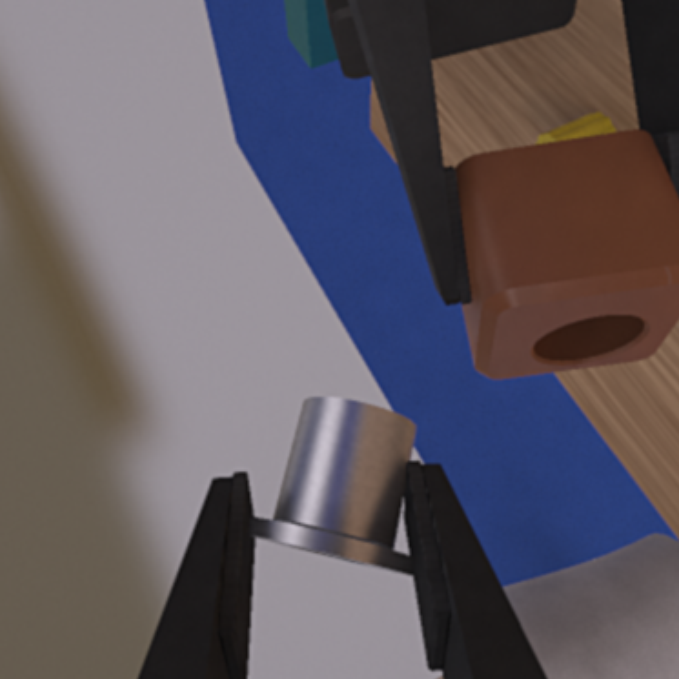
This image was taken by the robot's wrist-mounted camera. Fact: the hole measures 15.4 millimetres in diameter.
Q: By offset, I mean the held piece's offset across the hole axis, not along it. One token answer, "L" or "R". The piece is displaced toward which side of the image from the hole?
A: L
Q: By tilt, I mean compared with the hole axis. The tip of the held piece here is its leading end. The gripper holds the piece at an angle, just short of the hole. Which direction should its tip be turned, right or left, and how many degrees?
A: Left, 19 degrees
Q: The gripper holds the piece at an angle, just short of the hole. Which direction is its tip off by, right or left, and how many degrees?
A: Right, 19 degrees
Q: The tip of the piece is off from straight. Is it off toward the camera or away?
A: toward
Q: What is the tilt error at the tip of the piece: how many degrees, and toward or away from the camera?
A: 2° toward the camera
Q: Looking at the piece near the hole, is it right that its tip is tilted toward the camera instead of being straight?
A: Yes
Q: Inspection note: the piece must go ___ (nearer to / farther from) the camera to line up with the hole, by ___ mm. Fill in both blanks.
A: Farther from, 10.0 mm
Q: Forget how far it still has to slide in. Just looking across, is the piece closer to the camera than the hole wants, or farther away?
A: closer
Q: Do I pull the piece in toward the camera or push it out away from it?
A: Push it out away from the camera, 10.0 mm.
